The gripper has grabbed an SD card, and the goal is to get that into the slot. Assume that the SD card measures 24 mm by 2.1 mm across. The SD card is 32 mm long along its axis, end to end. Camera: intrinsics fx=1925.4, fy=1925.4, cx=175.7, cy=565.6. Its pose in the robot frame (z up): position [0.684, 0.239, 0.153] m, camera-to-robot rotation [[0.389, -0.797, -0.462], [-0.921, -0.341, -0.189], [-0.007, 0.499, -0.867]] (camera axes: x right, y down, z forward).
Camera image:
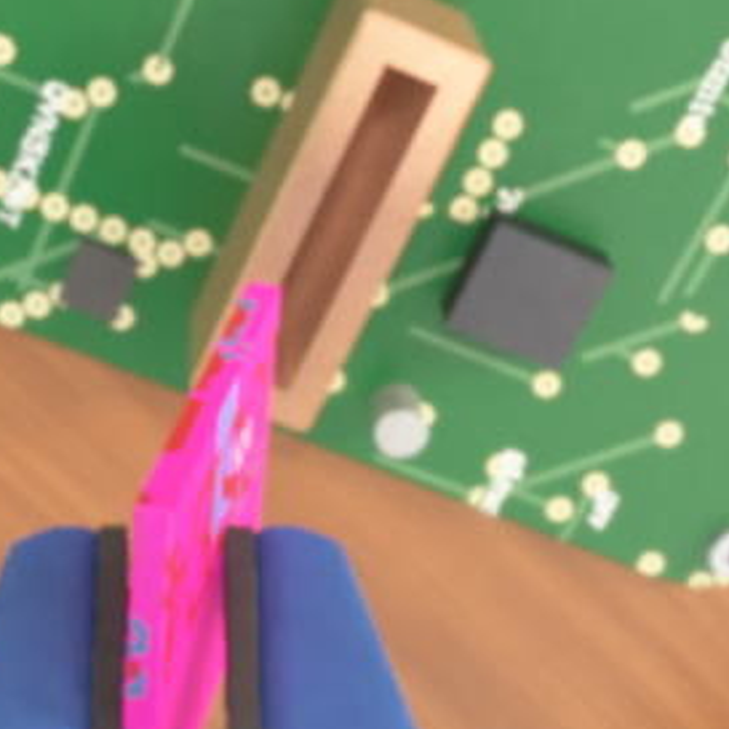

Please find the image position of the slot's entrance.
(334, 235)
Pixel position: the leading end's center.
(250, 443)
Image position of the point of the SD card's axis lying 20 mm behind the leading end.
(188, 589)
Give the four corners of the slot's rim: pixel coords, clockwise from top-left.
(385, 62), (440, 85), (288, 393), (236, 373)
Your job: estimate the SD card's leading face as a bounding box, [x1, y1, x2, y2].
[223, 280, 280, 592]
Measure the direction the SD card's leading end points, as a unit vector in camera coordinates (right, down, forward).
[0.22, -0.49, 0.84]
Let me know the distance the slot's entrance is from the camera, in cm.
14.6 cm
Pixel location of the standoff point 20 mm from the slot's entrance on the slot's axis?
(354, 342)
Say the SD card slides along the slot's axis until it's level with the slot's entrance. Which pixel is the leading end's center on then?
(244, 346)
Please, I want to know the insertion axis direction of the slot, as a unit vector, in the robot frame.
[0.00, 0.00, -1.00]
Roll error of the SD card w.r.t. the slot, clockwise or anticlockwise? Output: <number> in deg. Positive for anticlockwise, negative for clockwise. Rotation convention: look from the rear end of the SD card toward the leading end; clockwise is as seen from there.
19
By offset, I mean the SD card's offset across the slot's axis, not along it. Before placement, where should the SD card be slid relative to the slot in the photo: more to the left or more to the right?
It should be slid more to the right.
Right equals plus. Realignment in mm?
7.7 mm
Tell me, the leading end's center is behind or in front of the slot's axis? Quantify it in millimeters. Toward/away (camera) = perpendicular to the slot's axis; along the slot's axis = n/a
8.1 mm behind
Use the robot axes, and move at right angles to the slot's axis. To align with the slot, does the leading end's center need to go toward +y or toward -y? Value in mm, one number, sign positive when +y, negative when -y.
-2.5
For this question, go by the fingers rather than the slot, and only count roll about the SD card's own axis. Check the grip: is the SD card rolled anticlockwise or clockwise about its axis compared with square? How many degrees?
3° clockwise
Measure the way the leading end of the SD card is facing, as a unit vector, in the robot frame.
[0.09, -0.19, -0.98]
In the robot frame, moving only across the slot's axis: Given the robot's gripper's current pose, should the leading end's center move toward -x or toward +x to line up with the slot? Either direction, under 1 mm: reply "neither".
+x
